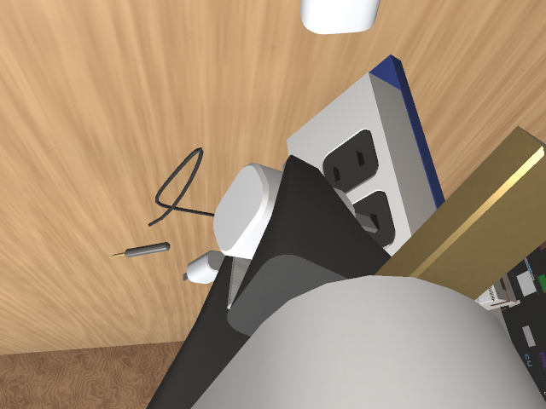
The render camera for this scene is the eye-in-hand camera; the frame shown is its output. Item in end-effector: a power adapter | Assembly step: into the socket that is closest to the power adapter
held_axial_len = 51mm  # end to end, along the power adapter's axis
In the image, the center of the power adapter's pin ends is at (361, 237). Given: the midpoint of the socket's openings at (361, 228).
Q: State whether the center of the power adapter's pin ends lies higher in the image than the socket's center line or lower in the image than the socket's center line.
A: lower
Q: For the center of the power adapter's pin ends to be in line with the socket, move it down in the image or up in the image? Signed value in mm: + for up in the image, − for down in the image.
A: 3
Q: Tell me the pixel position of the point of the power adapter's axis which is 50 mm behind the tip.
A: (238, 208)
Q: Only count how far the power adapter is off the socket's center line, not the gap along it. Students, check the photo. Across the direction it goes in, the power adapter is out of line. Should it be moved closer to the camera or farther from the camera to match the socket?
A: Farther
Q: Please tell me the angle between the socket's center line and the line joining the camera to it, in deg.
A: 43 degrees
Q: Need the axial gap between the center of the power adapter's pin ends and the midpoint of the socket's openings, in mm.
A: 4 mm
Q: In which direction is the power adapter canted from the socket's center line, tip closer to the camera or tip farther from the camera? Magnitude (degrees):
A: 0 degrees
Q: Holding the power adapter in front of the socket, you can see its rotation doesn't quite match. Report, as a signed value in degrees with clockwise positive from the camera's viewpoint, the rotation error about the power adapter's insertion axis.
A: -22 degrees
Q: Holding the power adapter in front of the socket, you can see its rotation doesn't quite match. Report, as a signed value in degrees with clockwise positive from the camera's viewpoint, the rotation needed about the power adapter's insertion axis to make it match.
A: +22 degrees
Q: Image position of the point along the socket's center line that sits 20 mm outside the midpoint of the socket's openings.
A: (320, 217)
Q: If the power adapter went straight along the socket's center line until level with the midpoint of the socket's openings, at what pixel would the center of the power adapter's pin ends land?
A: (368, 239)
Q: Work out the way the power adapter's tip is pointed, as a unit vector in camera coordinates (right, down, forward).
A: [0.79, 0.20, 0.57]
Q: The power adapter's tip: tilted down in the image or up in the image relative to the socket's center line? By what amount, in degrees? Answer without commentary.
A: 0 degrees
